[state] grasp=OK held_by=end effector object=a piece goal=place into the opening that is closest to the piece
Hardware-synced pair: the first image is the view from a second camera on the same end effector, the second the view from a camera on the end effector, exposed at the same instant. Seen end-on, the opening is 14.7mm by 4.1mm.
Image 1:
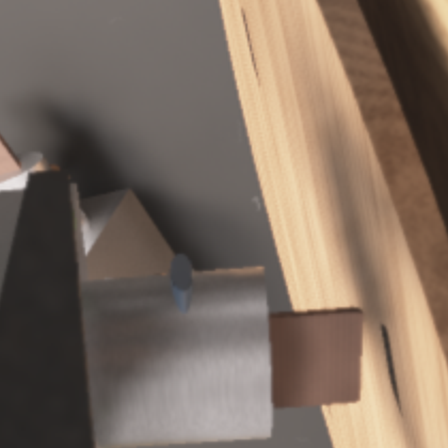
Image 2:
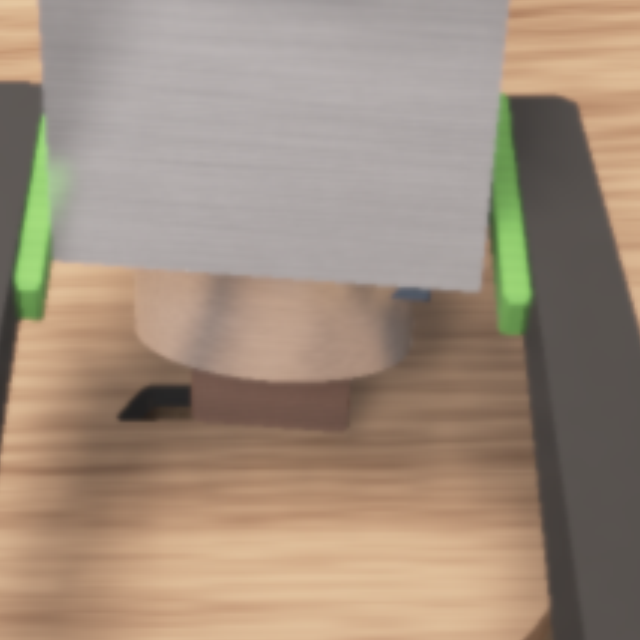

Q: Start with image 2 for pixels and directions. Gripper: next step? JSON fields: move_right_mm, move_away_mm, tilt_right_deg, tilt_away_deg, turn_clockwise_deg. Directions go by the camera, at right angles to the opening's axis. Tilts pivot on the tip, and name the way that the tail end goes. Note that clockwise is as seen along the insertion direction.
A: {"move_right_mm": -6.3, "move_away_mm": 6.2, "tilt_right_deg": -11, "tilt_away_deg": -5, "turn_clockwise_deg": 0}
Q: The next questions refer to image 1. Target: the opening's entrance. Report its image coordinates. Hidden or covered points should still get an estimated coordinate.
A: [390, 364]
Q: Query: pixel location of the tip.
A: [359, 348]
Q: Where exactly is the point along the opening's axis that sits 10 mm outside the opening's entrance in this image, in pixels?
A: [305, 388]
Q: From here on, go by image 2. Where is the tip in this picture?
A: [270, 414]
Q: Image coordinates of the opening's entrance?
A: [195, 401]
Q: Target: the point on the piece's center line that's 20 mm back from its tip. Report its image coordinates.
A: [275, 251]
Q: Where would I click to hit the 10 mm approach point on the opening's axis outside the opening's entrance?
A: [176, 337]
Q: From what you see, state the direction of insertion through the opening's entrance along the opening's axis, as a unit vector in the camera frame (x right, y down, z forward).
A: [0.16, 0.70, 0.70]
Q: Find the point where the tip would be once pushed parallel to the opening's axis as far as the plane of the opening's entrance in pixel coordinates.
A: [276, 437]
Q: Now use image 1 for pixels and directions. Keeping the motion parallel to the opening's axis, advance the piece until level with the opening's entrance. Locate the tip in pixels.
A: [392, 339]
